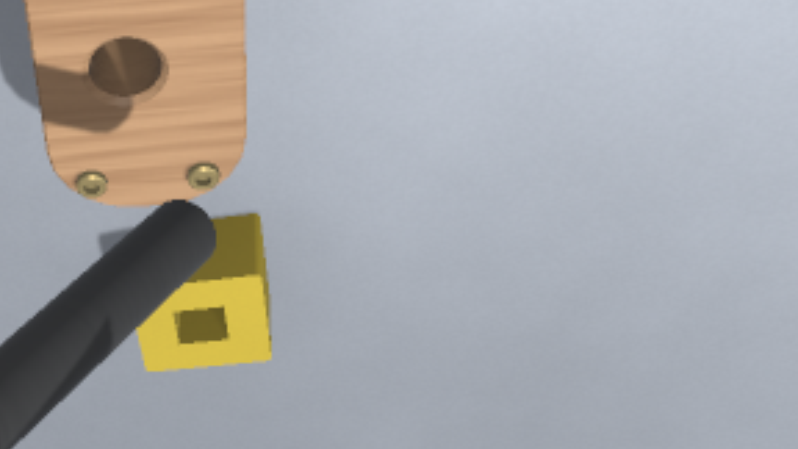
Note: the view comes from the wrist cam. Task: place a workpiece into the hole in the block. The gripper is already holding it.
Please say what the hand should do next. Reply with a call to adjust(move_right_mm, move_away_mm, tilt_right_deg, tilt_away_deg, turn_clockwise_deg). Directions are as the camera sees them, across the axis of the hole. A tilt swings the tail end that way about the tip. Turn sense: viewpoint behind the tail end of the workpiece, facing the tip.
adjust(-7.4, -3.8, 26, 19, 0)
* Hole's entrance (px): (124, 72)
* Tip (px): (182, 233)
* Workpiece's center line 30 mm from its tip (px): (54, 351)
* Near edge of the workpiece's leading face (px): (189, 201)
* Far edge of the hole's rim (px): (124, 101)
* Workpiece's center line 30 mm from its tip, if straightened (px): (179, 440)
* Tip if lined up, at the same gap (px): (118, 210)
